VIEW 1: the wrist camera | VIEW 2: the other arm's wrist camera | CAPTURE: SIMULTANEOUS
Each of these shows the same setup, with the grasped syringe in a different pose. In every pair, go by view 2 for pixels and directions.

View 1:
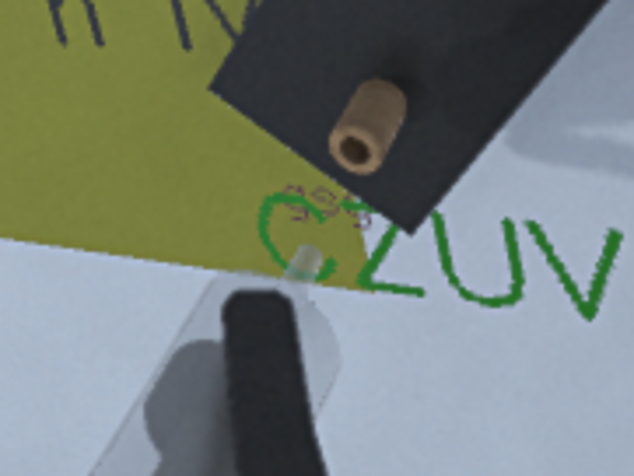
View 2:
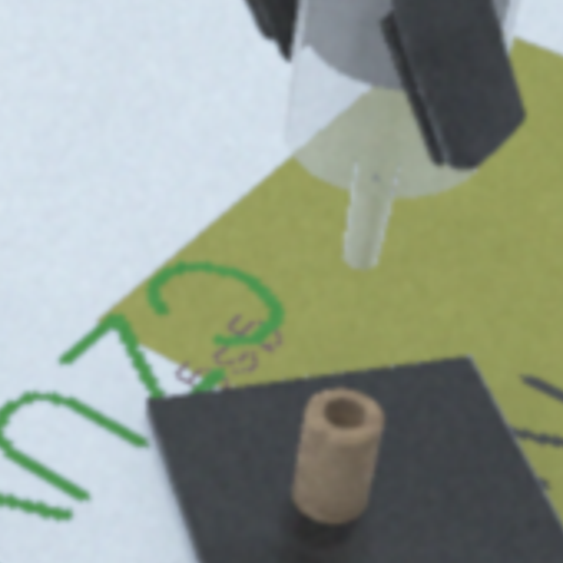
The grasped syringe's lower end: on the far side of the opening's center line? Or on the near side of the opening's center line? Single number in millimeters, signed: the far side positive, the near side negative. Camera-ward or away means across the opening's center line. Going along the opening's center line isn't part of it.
-0.5
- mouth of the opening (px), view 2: (345, 413)
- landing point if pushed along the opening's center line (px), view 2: (331, 414)
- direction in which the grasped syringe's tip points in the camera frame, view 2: [0.05, 0.70, 0.71]
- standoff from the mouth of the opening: 21.5 mm

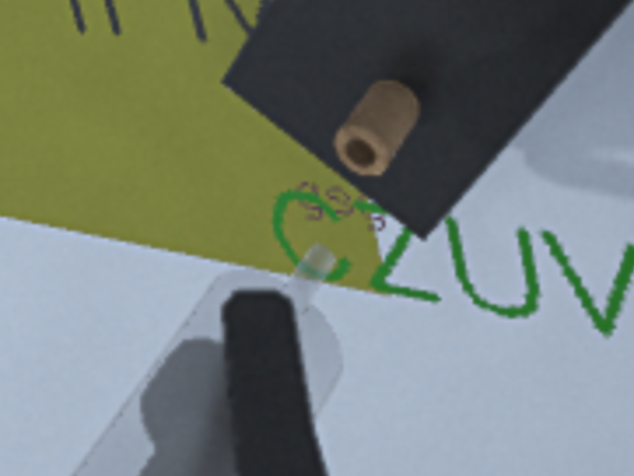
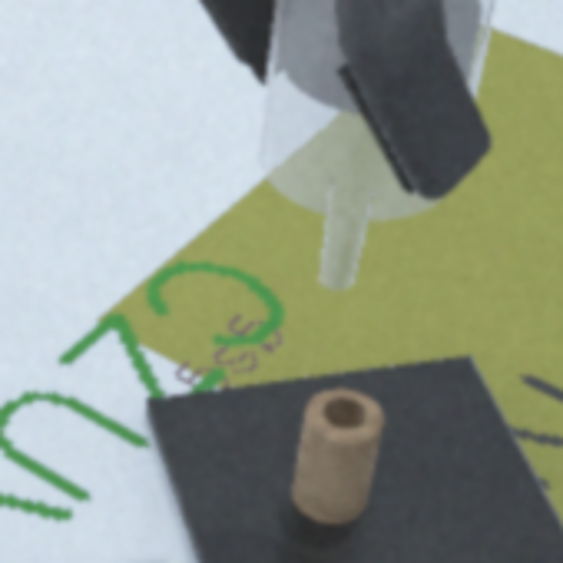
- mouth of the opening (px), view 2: (345, 413)
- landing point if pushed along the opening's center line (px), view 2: (313, 412)
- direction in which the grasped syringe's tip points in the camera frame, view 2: [0.05, 0.71, 0.71]
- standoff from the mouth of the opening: 18.6 mm

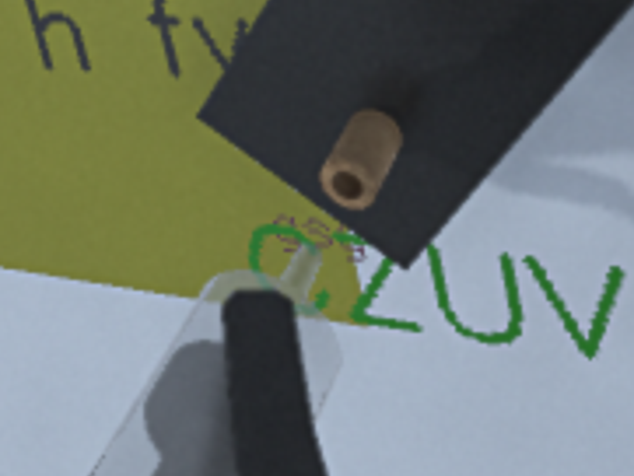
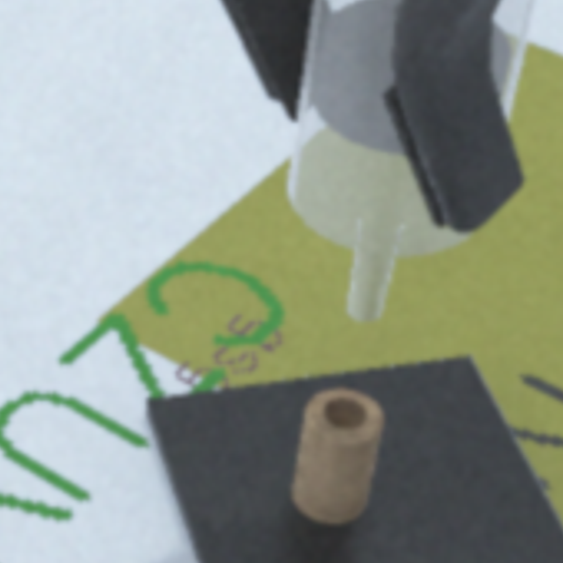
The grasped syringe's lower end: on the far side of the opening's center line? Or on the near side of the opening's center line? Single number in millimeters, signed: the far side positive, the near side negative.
0.0
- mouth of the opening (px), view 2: (345, 413)
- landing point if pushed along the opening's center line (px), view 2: (345, 413)
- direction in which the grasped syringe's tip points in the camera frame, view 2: [0.05, 0.71, 0.71]
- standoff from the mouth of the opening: 14.5 mm

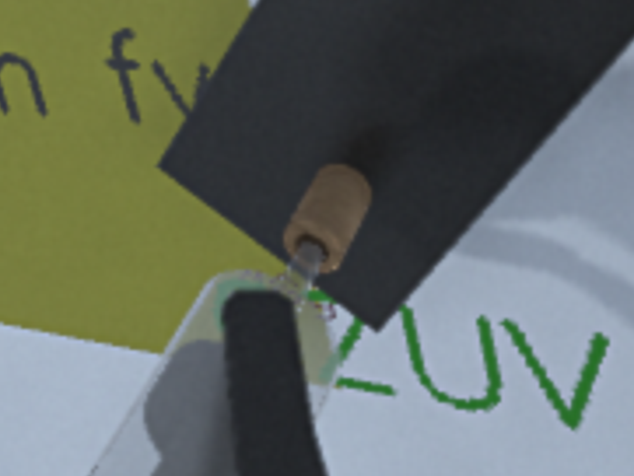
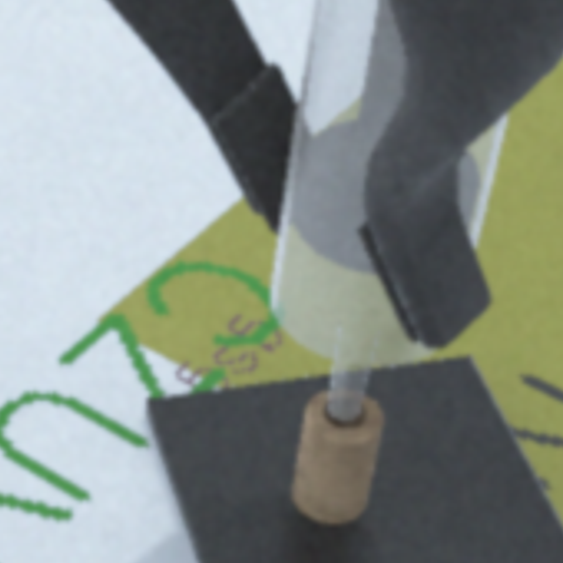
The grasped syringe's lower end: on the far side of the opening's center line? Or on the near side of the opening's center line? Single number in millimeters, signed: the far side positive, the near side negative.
-0.2
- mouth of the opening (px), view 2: (345, 413)
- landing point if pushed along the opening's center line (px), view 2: (342, 414)
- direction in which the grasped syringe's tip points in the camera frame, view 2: [0.05, 0.71, 0.70]
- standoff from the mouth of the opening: 0.8 mm

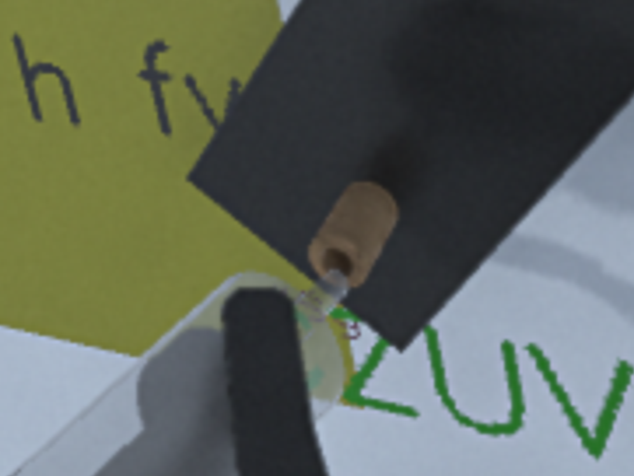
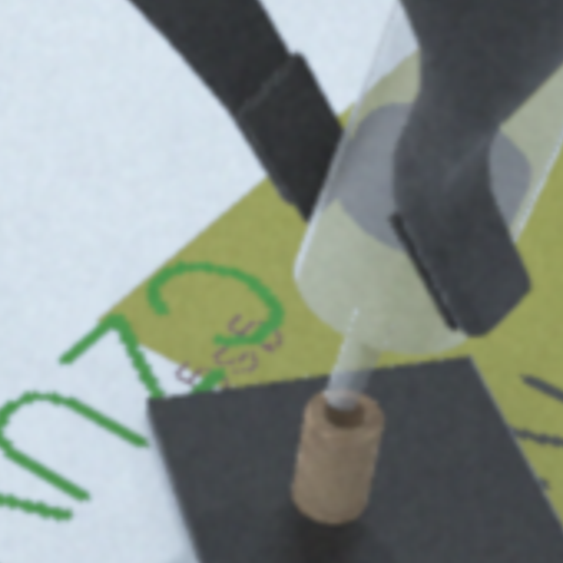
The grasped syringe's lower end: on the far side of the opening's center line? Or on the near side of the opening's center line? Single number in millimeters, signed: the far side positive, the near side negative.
-1.4
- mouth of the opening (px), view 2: (345, 413)
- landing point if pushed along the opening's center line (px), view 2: (336, 421)
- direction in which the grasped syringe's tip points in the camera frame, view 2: [-0.12, 0.71, 0.70]
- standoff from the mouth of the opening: 3.4 mm
